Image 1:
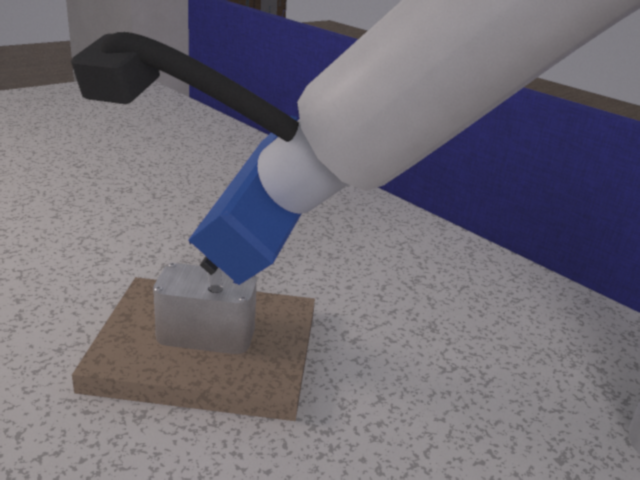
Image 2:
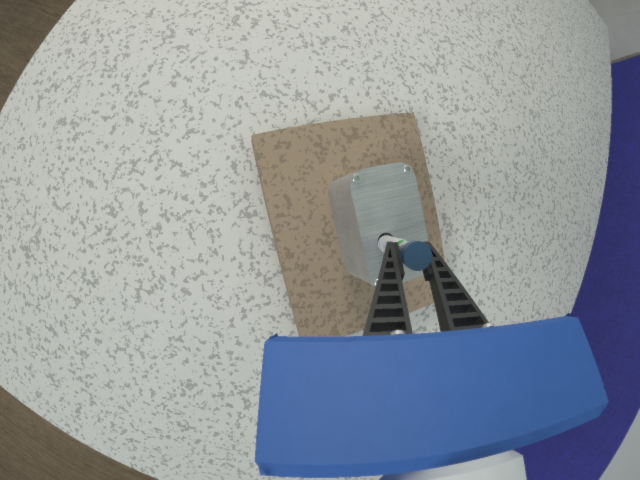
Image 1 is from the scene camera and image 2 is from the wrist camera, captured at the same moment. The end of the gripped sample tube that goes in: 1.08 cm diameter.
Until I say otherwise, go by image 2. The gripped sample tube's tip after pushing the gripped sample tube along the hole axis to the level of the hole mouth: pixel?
[385, 243]

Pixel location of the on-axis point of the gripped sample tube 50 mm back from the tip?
[407, 252]

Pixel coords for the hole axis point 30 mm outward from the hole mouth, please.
[409, 245]

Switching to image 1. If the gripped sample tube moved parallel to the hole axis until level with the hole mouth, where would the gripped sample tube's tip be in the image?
[216, 289]

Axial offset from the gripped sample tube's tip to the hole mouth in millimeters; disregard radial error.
1 mm

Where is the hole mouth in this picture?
[215, 288]

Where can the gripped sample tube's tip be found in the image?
[216, 288]

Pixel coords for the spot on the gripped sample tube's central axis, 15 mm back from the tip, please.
[214, 274]

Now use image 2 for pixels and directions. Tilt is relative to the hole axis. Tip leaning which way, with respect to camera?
Away from the camera.

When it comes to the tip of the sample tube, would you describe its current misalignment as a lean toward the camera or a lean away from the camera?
Away

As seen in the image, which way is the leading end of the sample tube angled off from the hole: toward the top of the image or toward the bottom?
top

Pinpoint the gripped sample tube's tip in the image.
[385, 243]

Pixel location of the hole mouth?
[386, 241]
